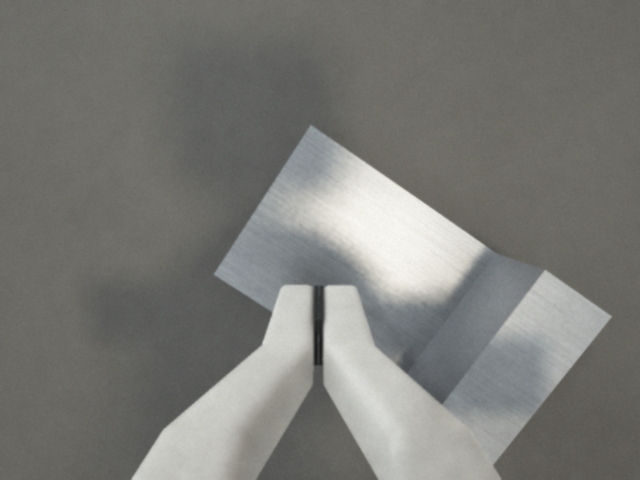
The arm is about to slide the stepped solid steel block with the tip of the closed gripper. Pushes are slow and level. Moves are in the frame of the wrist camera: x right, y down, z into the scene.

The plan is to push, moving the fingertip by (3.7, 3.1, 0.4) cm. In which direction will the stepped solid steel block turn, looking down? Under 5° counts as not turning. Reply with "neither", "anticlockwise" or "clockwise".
anticlockwise

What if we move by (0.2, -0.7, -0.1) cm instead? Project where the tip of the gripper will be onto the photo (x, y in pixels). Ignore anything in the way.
(325, 284)

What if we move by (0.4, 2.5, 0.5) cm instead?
(333, 387)

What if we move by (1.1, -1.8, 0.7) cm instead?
(355, 245)
